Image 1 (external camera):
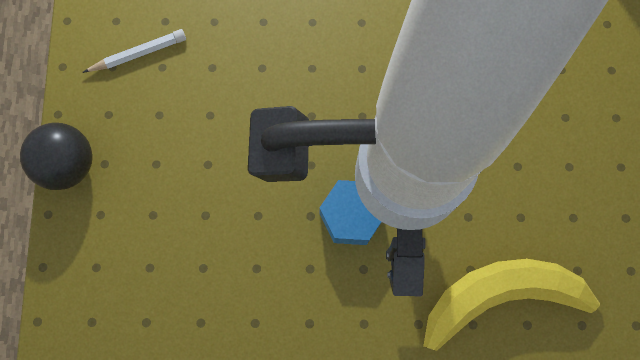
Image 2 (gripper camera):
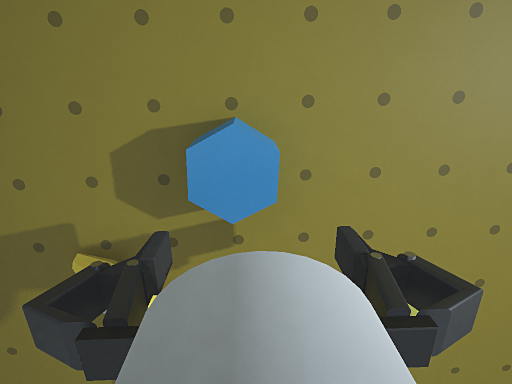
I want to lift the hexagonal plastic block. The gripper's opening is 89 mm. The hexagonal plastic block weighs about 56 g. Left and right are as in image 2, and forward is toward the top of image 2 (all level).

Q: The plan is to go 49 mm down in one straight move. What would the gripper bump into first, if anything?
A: The table
